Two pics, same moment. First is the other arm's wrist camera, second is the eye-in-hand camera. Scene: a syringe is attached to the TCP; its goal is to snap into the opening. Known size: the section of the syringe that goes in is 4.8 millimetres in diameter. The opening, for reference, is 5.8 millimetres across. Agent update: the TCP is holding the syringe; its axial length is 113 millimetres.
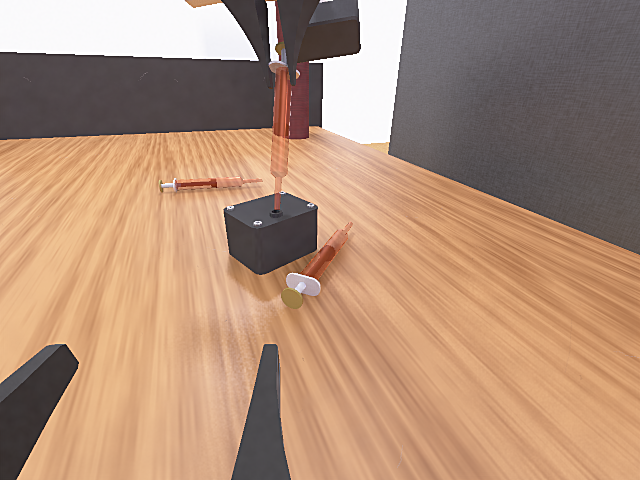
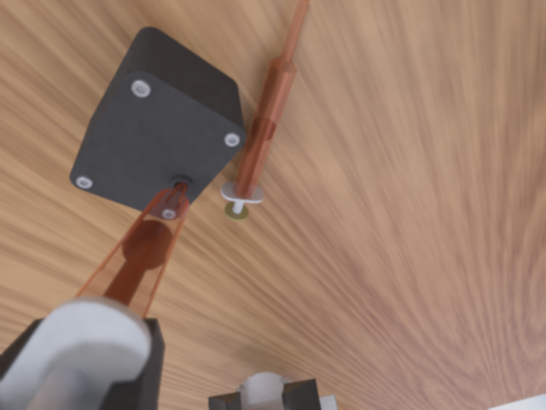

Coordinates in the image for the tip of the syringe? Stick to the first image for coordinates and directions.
(277, 209)
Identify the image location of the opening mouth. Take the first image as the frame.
(275, 211)
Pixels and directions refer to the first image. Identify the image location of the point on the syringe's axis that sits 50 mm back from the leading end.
(280, 137)
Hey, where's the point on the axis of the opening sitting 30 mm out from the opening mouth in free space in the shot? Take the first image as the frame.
(273, 168)
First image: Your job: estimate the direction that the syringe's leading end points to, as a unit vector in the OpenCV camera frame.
[-0.05, 1.00, -0.02]
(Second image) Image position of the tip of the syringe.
(182, 187)
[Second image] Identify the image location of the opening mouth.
(180, 187)
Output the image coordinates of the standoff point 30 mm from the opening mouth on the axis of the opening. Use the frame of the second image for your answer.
(177, 249)
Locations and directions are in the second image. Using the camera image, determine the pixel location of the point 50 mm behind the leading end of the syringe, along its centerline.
(153, 235)
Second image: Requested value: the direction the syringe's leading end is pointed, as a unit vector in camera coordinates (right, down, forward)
[-0.11, -0.28, 0.95]
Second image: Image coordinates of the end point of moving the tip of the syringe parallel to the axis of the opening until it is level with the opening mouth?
(182, 185)
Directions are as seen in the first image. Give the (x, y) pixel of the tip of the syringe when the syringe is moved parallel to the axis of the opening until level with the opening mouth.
(277, 211)
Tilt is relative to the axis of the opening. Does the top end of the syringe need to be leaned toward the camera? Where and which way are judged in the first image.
Yes
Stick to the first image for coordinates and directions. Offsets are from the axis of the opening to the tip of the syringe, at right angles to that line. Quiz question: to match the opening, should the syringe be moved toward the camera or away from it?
Toward it
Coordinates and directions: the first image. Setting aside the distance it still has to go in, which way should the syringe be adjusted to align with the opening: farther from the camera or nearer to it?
Nearer
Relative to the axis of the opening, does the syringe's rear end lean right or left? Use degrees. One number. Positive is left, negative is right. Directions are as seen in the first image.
-5.7
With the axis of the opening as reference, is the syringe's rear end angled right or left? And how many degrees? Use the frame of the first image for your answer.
right, 5.7°
